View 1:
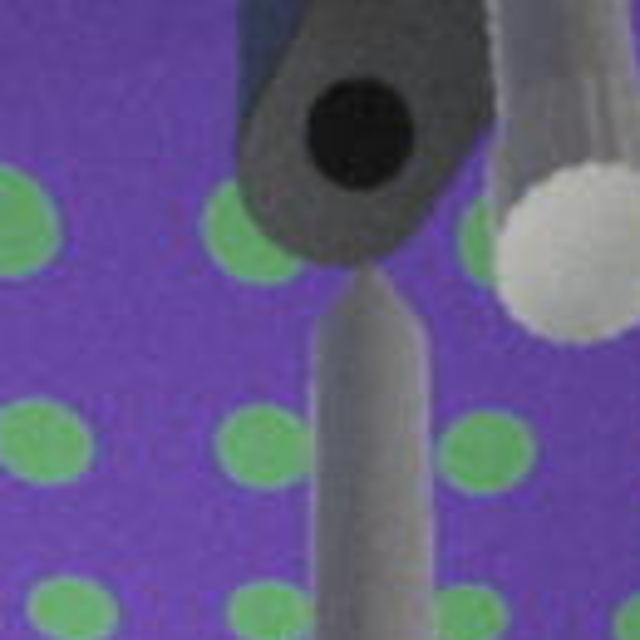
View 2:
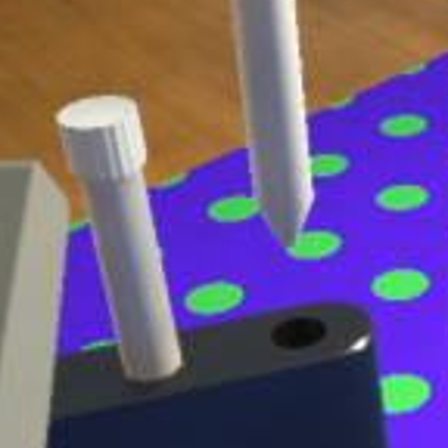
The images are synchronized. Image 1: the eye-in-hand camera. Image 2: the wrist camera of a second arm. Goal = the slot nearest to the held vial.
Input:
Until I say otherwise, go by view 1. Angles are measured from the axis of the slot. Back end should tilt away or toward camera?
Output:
toward

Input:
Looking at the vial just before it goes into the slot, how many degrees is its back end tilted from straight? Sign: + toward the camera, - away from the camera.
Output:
-2.1°

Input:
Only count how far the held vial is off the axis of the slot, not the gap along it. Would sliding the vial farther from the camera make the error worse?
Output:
Yes

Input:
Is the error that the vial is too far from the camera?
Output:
Yes

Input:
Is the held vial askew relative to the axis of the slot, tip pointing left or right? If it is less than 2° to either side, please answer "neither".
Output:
neither

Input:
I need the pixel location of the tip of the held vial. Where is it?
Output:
(368, 276)

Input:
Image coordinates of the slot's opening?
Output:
(359, 135)

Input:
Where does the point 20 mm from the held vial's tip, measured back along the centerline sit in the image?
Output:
(370, 417)

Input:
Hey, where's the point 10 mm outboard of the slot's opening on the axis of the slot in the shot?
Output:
(361, 194)

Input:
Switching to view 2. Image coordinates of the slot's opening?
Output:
(298, 332)

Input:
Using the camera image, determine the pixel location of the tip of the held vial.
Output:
(288, 244)

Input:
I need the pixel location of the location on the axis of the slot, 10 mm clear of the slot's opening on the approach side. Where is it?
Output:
(293, 294)

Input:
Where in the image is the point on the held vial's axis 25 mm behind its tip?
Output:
(276, 136)

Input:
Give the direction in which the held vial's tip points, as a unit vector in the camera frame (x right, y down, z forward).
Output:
[-0.01, 0.87, 0.50]

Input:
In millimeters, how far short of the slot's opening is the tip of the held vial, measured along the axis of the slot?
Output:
21.6 mm

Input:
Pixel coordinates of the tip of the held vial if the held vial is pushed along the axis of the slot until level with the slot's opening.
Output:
(301, 329)

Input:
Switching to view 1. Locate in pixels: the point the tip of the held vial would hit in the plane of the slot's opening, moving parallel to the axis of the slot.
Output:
(363, 146)
